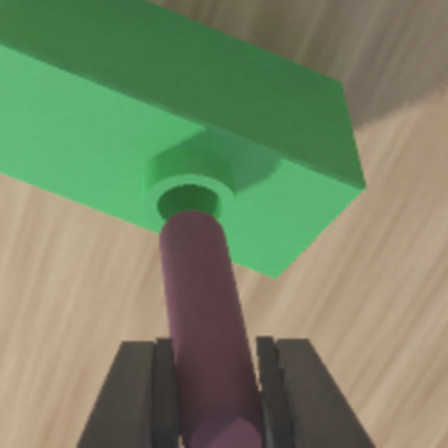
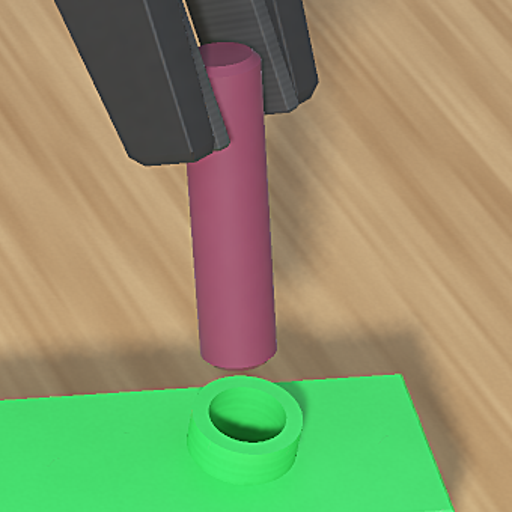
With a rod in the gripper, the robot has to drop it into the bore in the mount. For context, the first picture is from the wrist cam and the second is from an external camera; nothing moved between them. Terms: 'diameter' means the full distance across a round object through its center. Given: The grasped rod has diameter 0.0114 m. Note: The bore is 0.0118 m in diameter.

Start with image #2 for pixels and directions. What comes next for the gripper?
Swing the rod's tail end 13° right and 14° closer to the camera, pivoting on its tip. Move the rod 0.0029 m right and 0.0021 m closer to the camera. Then guide it straight in.
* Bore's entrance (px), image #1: (189, 206)
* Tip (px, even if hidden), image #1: (191, 236)
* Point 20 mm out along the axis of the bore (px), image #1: (196, 303)
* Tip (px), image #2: (239, 356)
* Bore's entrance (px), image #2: (247, 414)
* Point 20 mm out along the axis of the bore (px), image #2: (266, 316)
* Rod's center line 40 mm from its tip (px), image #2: (222, 105)
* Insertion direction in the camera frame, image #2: [-0.07, 0.70, 0.71]
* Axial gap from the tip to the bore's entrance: 0.0094 m
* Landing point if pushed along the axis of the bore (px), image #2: (230, 401)
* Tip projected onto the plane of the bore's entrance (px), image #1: (188, 193)
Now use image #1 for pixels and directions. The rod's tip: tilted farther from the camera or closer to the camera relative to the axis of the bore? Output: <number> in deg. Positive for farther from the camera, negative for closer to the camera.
18
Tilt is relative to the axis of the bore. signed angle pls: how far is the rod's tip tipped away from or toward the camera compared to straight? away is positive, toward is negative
+18°
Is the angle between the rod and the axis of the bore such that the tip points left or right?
Left
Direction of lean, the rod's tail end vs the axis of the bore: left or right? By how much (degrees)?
Right, 3°
